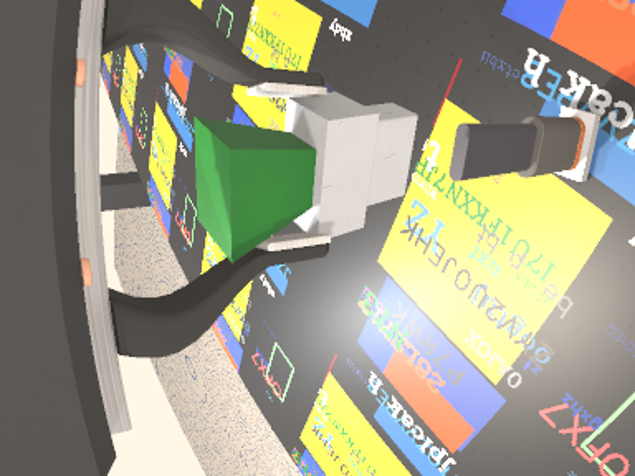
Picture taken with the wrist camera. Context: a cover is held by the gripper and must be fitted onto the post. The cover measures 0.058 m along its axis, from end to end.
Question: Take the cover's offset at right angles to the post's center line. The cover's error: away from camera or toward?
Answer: Away from the camera.

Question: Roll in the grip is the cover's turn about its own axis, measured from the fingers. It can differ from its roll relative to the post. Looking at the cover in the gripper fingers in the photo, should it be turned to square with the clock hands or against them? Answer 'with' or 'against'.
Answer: against

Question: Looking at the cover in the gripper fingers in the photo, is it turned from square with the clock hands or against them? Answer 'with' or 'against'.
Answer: with

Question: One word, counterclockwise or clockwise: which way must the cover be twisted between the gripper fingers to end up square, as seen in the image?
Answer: counterclockwise

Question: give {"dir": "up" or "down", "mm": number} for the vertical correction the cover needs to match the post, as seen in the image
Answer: {"dir": "down", "mm": 2.5}

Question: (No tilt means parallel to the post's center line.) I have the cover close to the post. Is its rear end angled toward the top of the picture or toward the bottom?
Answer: Bottom

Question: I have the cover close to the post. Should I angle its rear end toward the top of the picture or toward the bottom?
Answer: Top

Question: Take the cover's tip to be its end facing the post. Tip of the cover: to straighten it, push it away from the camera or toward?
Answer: Away

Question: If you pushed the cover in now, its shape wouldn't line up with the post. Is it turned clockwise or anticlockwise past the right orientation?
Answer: It's turned clockwise past it.

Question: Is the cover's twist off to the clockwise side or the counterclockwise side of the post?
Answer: clockwise

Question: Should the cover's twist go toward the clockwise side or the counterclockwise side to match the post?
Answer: counterclockwise
